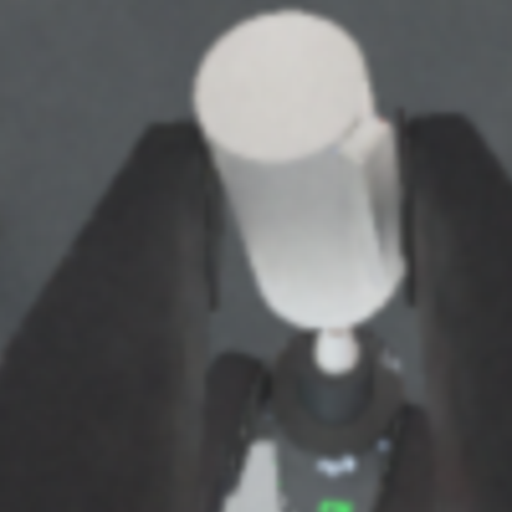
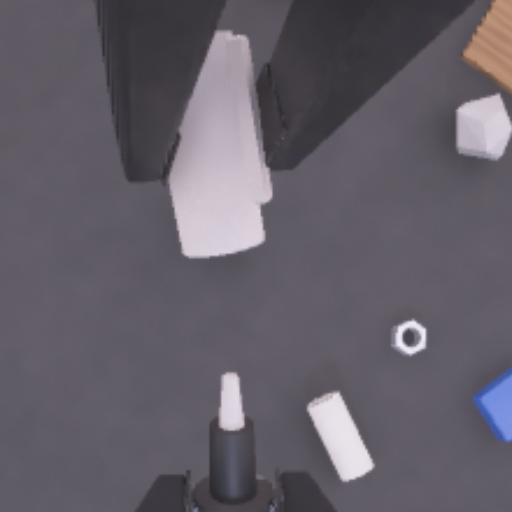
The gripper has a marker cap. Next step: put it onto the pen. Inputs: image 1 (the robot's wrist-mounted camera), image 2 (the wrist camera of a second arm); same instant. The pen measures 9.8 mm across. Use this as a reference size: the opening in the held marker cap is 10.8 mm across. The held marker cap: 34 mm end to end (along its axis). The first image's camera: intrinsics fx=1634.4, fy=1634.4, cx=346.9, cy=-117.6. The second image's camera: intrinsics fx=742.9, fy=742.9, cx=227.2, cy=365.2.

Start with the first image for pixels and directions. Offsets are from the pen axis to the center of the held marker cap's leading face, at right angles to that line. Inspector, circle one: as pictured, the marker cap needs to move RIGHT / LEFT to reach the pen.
Right
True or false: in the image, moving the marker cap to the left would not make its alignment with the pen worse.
False
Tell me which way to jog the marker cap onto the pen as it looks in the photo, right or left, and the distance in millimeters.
Right, 0.9 millimeters
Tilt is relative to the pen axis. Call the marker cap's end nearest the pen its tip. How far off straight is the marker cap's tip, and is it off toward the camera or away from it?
6°, toward the camera
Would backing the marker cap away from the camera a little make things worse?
No
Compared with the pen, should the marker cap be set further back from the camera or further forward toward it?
Further back
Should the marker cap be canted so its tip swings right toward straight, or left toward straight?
Left
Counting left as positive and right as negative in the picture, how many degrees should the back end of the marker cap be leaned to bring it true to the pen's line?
-7°
